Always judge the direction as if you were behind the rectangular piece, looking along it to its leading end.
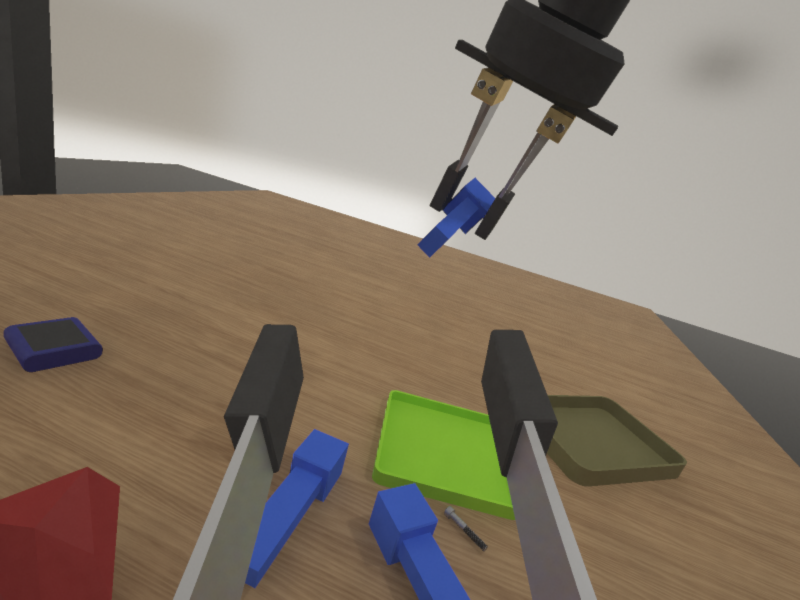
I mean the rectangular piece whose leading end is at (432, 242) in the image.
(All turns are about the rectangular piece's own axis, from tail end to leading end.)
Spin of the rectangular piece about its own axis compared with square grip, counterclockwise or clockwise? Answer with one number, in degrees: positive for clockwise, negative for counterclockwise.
-15

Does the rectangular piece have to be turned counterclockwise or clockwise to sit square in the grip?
clockwise
